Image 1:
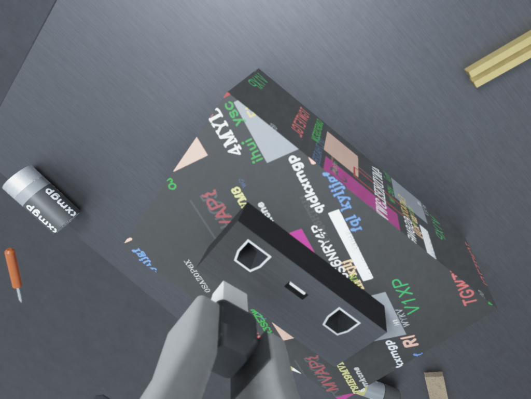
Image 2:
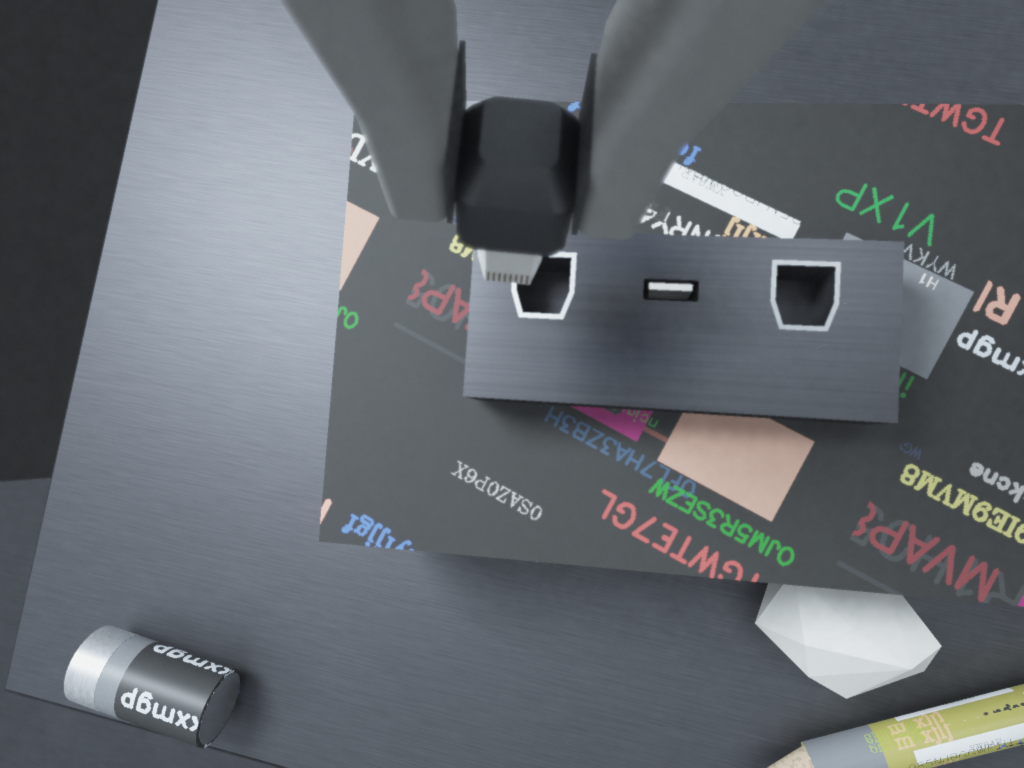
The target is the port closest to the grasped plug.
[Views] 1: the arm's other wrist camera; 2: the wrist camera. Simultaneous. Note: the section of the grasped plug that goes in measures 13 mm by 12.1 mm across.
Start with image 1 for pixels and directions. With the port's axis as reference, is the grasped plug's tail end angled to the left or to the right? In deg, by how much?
13 deg right

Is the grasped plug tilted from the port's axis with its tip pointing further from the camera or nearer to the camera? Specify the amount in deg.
12 deg further

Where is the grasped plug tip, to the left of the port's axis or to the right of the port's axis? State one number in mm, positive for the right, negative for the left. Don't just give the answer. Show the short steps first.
Tip at (226, 297), port at (250, 257)
Gap along the axis ≈ 32.3 mm
Pushed straight in, it lands at (245, 253)
Its miss has a component of 6.7 px to the left
Scale that way ≈ 2.0 px/mm
Offset = 6.7 / 2.0 = 3.4 mm
So: -3.4
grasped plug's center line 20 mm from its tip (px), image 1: (226, 329)
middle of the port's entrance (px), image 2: (543, 284)
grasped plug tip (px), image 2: (509, 252)
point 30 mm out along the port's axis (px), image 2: (528, 253)
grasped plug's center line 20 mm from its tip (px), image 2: (515, 194)
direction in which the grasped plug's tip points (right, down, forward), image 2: [-0.05, 0.31, 0.95]
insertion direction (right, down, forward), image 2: [0.13, 0.07, 0.99]
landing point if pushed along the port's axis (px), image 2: (528, 286)

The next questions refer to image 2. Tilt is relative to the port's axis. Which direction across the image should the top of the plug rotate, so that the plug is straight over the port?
Left

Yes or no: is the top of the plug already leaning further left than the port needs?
no
